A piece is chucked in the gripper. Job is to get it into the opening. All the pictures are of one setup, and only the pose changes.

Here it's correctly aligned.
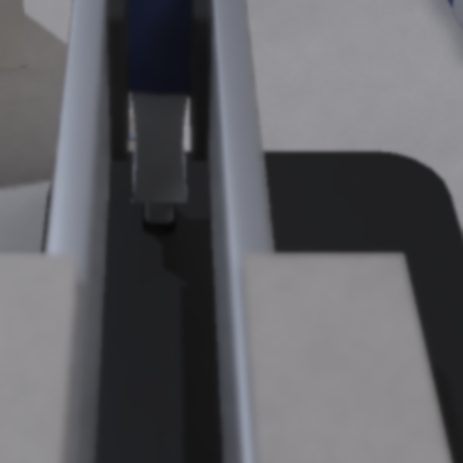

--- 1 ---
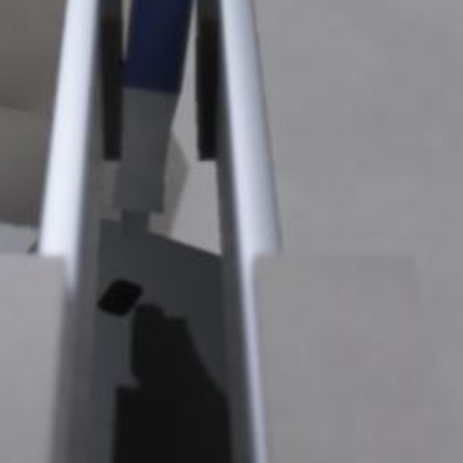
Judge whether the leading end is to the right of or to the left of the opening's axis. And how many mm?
2 mm right

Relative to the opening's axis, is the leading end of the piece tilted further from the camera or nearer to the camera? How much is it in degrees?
4° nearer

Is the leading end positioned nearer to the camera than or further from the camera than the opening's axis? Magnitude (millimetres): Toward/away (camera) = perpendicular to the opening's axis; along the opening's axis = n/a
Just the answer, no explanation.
4 mm further

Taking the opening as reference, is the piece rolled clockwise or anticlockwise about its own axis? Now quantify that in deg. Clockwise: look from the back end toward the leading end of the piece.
22° anticlockwise

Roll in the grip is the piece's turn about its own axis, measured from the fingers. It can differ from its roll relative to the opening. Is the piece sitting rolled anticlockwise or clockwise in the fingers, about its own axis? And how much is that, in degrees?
2° clockwise

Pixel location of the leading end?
(134, 224)

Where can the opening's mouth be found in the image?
(120, 297)

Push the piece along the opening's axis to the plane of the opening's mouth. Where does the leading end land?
(131, 277)

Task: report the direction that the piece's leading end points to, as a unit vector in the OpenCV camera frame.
[-0.11, 0.88, 0.45]

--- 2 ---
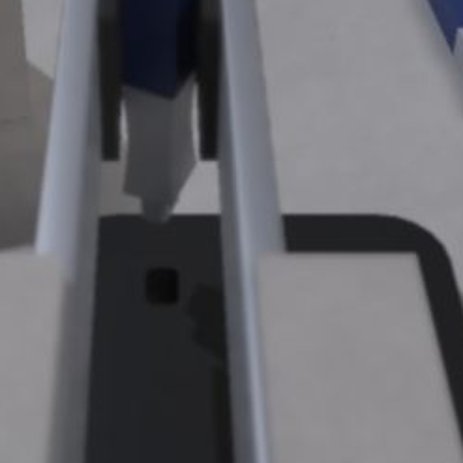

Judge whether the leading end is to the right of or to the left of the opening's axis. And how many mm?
0 mm

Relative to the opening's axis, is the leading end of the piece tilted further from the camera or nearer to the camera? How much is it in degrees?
1° nearer

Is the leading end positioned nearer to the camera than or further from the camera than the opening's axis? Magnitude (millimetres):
5 mm further

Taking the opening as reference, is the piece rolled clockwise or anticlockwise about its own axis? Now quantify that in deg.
22° clockwise

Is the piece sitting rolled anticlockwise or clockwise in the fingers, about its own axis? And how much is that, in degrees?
22° clockwise

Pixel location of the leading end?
(160, 207)

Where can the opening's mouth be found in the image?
(162, 286)

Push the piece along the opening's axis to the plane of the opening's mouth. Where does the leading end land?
(160, 261)

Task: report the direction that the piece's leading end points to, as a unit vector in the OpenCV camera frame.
[0.00, 0.82, 0.58]

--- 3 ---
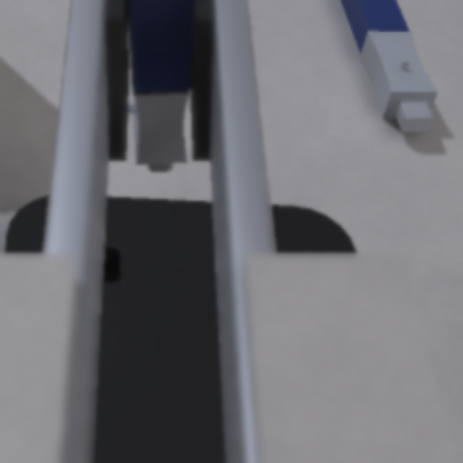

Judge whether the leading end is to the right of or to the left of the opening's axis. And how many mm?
6 mm right

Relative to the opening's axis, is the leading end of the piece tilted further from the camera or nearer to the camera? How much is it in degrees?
15° further

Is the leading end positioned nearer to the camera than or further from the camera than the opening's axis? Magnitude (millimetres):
1 mm further

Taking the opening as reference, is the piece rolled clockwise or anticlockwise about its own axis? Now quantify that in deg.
1° anticlockwise

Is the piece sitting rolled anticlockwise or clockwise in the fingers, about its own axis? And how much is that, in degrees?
3° anticlockwise

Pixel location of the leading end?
(159, 154)

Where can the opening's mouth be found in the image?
(106, 264)

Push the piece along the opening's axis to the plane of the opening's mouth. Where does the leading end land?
(139, 265)

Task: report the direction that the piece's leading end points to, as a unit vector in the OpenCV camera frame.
[0.00, 0.58, 0.82]

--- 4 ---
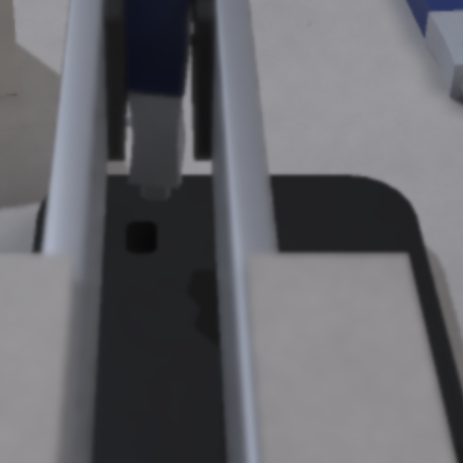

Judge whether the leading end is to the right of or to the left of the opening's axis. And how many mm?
2 mm right

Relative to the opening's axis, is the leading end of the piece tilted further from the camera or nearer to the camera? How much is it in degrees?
10° further

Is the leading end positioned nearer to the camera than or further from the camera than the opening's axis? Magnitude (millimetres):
2 mm nearer

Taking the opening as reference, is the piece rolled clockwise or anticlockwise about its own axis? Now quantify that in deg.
6° clockwise

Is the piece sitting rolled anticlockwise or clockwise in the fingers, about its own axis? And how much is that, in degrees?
6° clockwise

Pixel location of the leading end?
(156, 184)

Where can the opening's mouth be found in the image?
(141, 237)

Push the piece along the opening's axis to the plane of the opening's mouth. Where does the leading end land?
(157, 243)

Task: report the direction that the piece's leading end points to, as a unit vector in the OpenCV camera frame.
[-0.01, 0.72, 0.70]
